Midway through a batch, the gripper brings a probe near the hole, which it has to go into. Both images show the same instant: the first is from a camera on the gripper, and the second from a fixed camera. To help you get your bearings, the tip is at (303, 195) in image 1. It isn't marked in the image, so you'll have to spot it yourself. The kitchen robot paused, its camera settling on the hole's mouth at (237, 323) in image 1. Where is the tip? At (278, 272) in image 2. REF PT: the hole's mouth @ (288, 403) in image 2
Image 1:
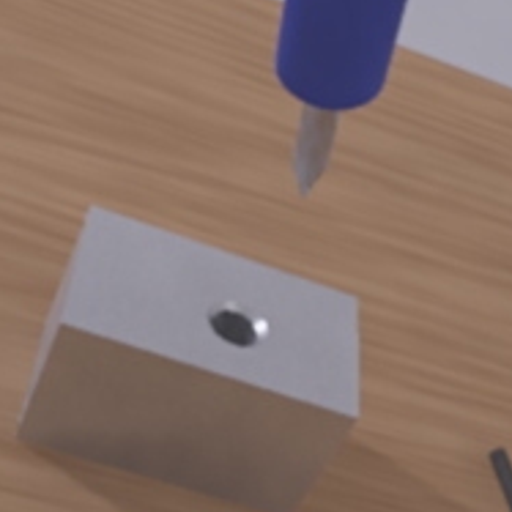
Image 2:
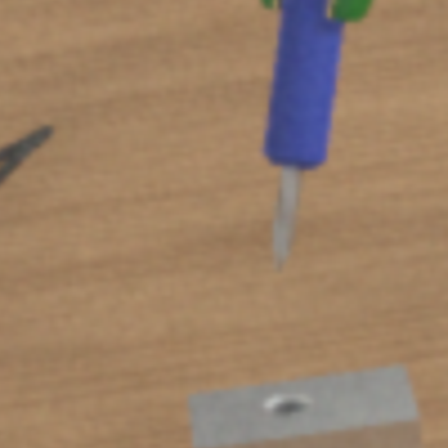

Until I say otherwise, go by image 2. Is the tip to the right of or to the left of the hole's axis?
right

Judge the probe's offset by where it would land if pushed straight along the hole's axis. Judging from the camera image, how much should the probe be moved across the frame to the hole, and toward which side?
1.0 mm toward the left

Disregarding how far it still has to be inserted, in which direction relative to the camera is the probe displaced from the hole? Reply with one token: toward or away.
away

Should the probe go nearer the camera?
Yes

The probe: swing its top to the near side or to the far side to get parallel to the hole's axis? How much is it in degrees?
16° to the near side

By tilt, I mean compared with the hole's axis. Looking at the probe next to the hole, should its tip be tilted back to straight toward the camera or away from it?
Its tip should be tilted back away from the camera.

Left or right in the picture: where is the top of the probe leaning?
Right

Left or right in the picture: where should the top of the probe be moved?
Left
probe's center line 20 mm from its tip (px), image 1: (326, 87)
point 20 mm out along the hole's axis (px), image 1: (290, 225)
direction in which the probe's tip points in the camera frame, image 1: [-0.12, 0.51, 0.85]
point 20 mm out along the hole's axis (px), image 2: (277, 311)
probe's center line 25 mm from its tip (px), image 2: (295, 148)
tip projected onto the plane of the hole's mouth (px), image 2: (292, 397)
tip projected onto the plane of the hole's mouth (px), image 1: (228, 333)

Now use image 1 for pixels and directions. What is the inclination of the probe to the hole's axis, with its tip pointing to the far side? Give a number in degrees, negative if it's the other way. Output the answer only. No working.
19
